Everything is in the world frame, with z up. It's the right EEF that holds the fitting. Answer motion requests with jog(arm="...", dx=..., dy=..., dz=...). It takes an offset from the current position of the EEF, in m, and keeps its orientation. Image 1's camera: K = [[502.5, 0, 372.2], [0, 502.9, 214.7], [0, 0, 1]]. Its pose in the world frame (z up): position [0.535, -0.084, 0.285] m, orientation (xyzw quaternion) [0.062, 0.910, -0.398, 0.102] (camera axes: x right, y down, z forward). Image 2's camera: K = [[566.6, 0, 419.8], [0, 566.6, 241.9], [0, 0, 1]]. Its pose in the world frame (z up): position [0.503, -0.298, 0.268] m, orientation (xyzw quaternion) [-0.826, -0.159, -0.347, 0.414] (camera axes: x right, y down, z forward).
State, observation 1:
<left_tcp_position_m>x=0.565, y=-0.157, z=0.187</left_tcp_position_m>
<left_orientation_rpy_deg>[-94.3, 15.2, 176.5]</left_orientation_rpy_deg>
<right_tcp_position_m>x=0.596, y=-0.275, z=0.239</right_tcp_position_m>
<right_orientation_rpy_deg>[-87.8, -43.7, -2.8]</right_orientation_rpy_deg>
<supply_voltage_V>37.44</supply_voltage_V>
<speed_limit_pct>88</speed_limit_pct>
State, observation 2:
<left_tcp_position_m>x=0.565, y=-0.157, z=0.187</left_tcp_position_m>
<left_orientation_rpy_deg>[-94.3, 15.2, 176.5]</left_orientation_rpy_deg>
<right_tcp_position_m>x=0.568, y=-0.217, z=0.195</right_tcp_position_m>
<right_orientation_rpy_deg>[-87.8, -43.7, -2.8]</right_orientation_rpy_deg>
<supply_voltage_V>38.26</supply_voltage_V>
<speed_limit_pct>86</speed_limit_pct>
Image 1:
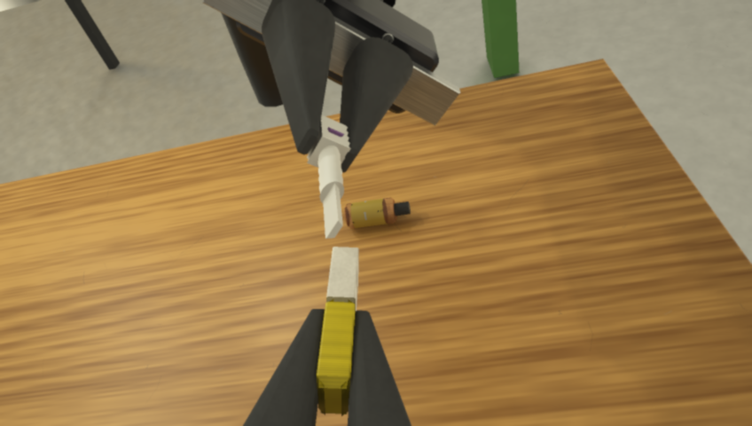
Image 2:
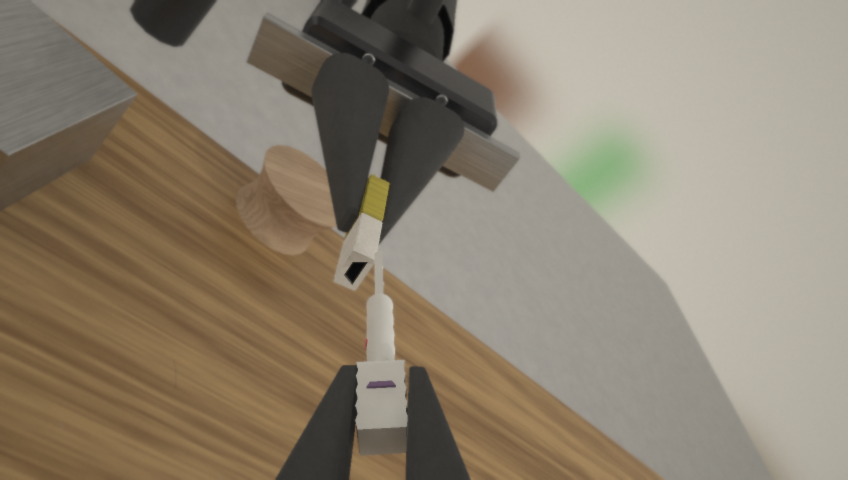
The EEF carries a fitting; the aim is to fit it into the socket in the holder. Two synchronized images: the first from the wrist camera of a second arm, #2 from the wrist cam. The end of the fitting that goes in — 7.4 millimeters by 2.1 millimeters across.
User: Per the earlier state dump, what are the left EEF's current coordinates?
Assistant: x=0.565, y=-0.157, z=0.187

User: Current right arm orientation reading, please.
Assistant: [-87.8, -43.7, -2.8]

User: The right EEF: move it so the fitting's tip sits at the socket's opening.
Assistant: jog(arm="right", dx=0.000, dy=0.004, dz=-0.010)
